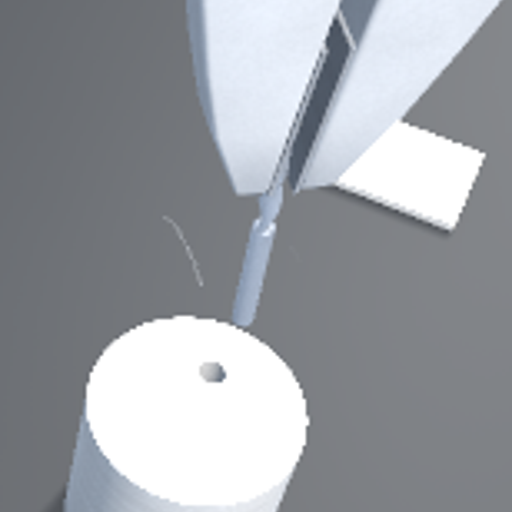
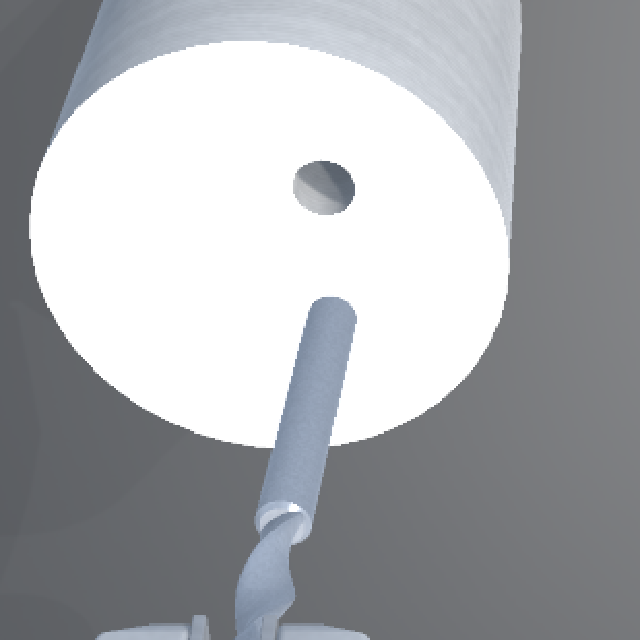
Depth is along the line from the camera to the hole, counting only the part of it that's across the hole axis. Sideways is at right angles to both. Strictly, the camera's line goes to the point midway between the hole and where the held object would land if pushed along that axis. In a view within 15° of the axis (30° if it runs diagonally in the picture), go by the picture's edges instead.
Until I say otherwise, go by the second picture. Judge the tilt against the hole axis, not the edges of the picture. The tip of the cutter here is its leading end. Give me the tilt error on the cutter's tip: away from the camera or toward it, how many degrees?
Away from the camera, 2°
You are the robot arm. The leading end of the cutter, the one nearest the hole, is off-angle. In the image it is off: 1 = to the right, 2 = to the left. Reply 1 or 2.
1
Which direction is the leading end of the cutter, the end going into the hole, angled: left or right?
right
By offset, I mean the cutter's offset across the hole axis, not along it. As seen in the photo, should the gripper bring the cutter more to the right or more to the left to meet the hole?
It should bring it more to the left.
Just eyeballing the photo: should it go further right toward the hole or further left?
It should go further left.
